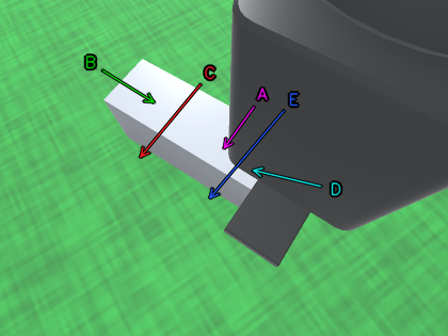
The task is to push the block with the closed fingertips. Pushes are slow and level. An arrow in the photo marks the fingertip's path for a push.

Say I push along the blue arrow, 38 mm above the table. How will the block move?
It slides, and turns clockwise by about 50° (seen from above).
